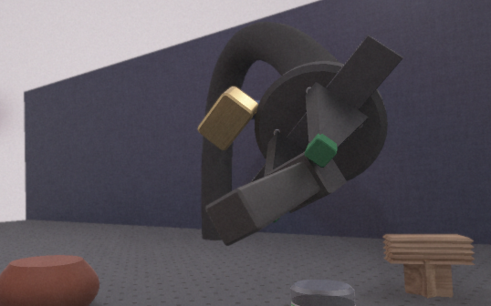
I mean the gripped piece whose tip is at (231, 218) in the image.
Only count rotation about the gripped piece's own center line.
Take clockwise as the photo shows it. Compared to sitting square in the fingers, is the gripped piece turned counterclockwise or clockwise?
clockwise
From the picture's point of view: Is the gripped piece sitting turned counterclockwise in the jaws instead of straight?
no
